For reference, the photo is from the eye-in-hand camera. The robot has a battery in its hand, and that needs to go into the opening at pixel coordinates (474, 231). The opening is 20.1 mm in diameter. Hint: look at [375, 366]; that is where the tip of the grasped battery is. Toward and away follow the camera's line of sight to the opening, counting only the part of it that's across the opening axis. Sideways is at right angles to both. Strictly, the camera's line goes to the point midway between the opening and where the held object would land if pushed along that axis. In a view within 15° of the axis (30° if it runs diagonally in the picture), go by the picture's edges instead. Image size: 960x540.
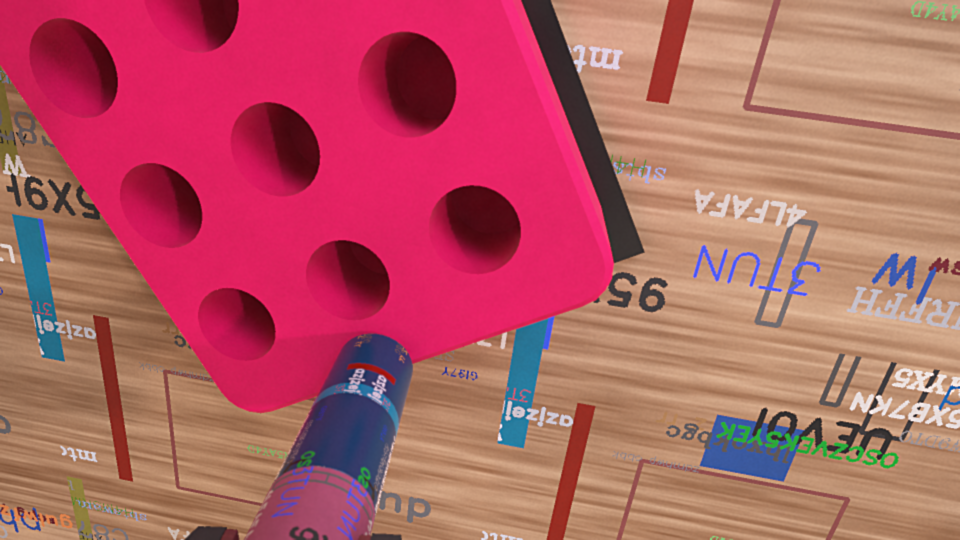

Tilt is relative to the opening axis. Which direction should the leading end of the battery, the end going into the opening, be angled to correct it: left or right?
right

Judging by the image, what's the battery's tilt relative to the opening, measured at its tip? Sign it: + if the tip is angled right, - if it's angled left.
-5°

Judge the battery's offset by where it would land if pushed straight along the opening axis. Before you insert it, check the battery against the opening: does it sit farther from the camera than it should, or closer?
Farther

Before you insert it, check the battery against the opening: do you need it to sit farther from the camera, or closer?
Closer

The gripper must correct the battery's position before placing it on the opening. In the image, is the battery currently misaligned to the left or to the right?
To the left

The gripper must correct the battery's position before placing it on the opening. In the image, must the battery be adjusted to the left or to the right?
To the right
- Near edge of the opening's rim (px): [496, 191]
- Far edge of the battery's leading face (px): [360, 393]
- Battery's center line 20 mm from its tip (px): [355, 417]
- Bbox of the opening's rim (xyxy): [428, 185, 521, 274]
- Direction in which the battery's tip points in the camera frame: [0.04, -0.38, 0.92]
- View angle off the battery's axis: 34°

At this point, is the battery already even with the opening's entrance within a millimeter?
Yes
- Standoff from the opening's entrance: 1.0 mm
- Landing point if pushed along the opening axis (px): [376, 363]
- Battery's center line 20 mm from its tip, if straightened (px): [346, 416]
